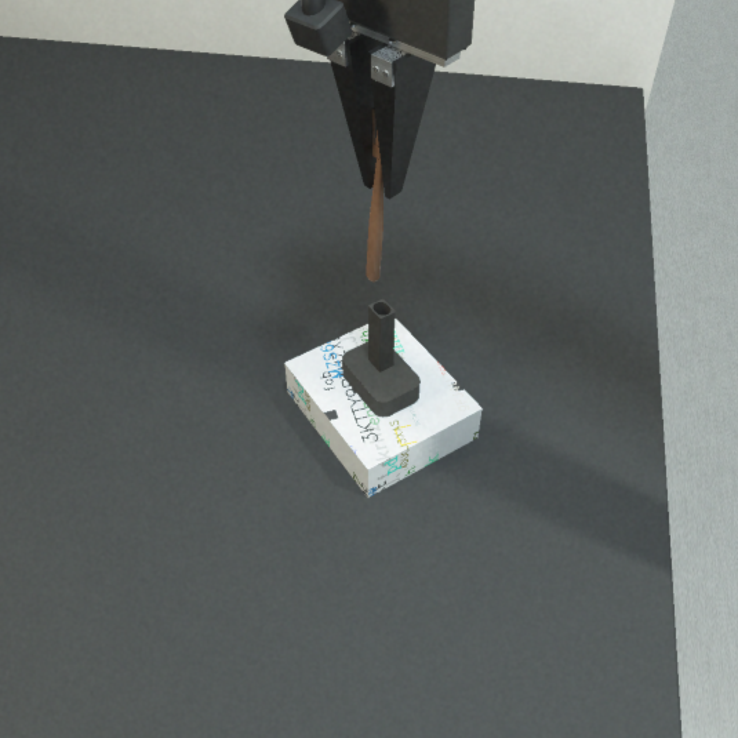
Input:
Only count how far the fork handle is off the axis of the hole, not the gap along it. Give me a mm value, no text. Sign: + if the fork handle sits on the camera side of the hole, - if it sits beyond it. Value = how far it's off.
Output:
-13.9

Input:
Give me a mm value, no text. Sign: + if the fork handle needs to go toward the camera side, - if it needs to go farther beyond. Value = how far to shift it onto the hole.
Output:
13.9

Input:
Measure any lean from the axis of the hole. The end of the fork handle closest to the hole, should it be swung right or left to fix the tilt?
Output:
It should be swung right.

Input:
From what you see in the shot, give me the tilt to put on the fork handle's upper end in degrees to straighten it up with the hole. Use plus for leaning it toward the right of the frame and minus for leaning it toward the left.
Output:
-2°

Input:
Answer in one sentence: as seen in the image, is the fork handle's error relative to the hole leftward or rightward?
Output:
Its error is leftward.

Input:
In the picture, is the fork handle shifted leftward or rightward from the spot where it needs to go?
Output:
It's shifted leftward.

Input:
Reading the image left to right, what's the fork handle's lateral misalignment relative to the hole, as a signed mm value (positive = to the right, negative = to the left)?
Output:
-7.7 mm
